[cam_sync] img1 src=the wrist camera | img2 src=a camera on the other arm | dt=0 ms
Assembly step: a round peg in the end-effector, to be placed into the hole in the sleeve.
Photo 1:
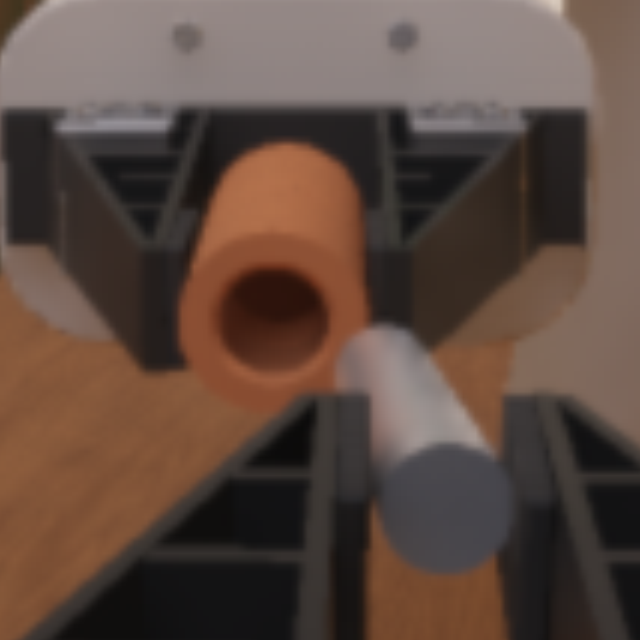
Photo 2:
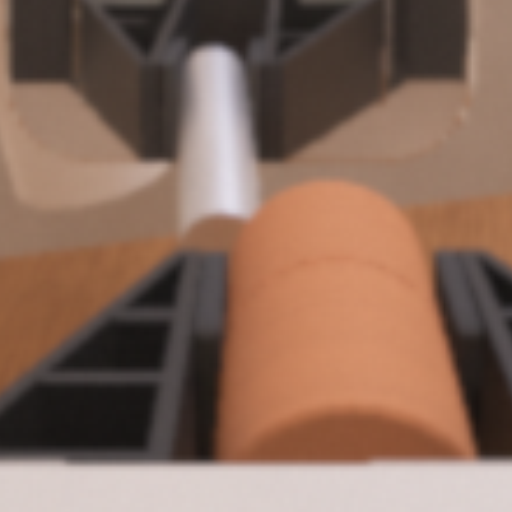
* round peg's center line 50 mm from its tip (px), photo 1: (438, 491)
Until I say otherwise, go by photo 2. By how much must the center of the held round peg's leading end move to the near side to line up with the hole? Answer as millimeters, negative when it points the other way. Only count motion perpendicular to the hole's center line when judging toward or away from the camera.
2.1
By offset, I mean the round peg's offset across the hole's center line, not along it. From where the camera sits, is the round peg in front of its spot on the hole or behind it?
behind
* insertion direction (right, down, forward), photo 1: [-0.02, -0.33, 0.94]
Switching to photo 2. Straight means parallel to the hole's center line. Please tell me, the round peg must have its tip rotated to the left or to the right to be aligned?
To the left.
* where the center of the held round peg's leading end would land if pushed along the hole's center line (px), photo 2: (218, 289)
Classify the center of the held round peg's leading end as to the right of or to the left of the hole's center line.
left
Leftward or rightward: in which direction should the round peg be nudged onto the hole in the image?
Rightward
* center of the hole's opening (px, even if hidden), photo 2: (326, 273)
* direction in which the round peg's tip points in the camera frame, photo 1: [-0.08, -0.20, 0.98]
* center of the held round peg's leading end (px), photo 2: (222, 250)
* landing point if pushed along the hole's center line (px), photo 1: (380, 340)
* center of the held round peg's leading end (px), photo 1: (383, 374)
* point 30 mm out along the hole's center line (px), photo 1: (261, 413)
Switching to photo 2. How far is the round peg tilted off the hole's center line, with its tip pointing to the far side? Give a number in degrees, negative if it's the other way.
7.7
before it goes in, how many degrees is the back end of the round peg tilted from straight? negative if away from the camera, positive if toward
+7.7°
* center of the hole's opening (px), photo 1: (273, 324)
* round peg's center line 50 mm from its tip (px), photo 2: (213, 92)
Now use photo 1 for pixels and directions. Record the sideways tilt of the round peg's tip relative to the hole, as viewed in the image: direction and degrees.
Left, 3.3°
